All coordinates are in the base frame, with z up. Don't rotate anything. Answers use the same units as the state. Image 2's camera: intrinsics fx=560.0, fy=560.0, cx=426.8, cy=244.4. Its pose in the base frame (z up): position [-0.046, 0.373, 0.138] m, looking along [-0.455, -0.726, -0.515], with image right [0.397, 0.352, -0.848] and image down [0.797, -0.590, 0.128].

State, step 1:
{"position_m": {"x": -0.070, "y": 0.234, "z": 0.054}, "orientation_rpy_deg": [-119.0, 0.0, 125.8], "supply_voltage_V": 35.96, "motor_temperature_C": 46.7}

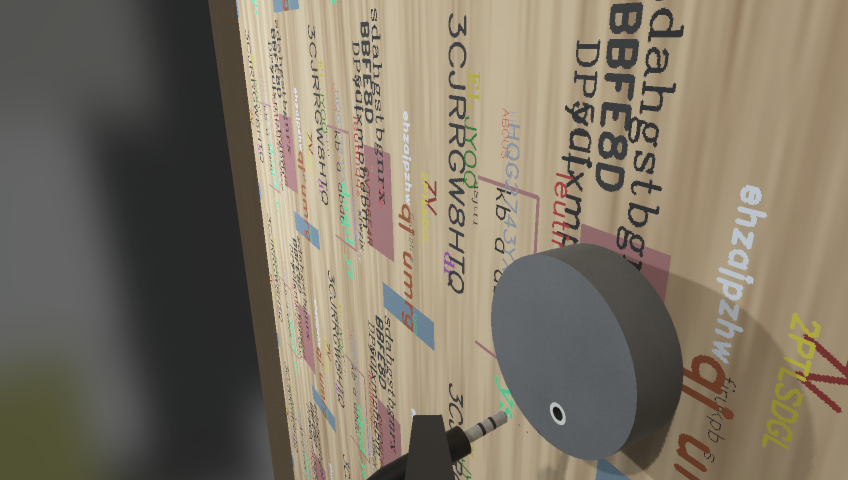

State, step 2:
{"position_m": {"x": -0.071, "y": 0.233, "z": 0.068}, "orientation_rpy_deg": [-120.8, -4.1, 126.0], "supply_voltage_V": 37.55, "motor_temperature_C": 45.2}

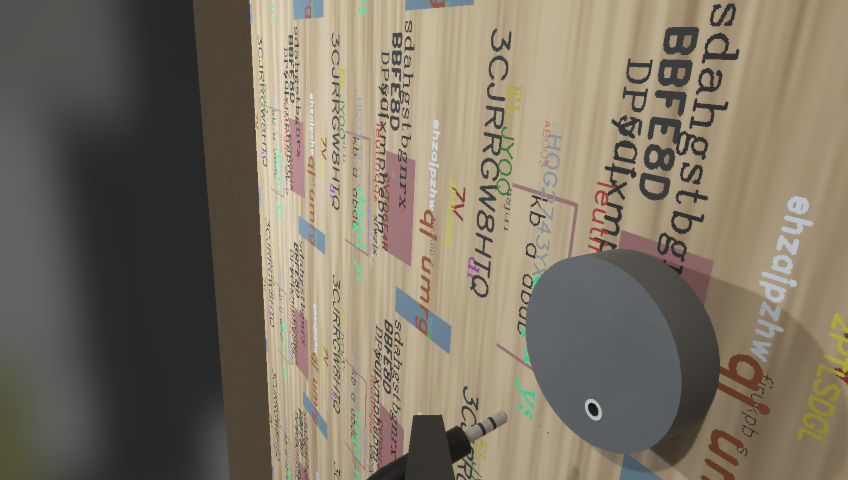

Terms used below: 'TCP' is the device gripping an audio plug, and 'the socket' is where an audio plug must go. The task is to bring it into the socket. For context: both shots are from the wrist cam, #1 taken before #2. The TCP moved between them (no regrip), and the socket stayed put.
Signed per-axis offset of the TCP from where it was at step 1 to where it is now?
{"x": -0.001, "y": -0.001, "z": 0.014}
